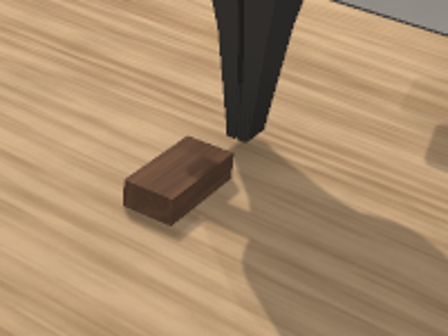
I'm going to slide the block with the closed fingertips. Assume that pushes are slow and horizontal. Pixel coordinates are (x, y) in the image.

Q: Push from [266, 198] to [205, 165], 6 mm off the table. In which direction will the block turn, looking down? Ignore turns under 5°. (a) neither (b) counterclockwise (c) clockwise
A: b
